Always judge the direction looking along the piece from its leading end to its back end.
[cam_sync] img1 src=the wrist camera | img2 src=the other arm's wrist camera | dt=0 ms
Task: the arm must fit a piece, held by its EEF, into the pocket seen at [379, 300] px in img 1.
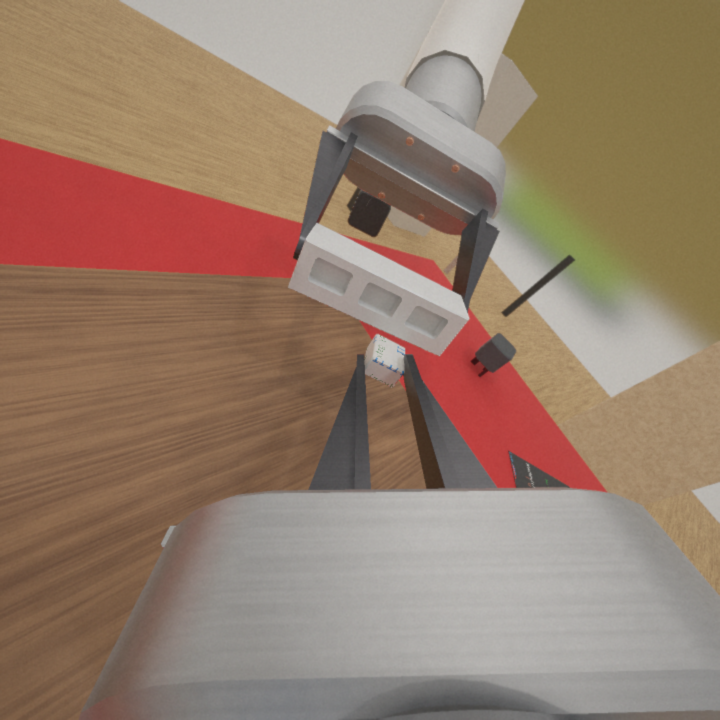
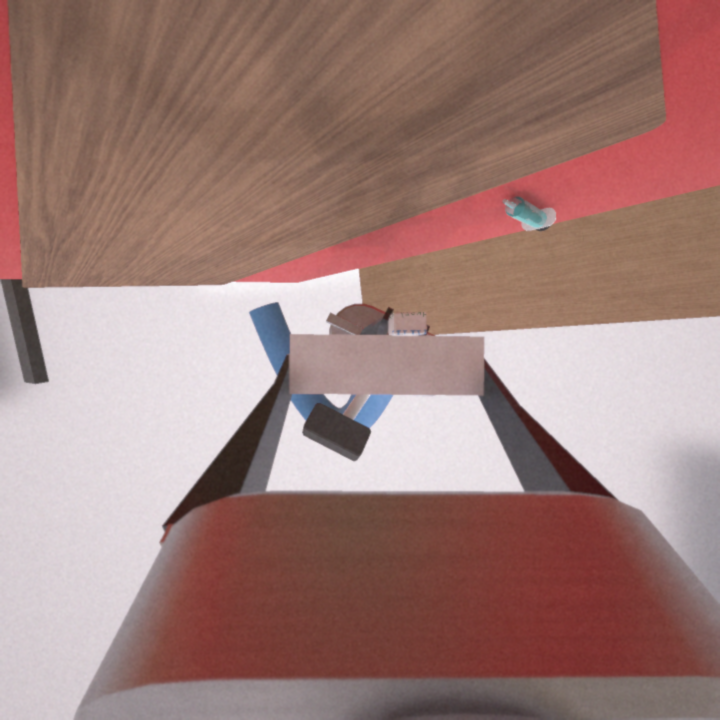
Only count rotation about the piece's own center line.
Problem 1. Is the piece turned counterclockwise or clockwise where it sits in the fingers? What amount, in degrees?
27 degrees counterclockwise
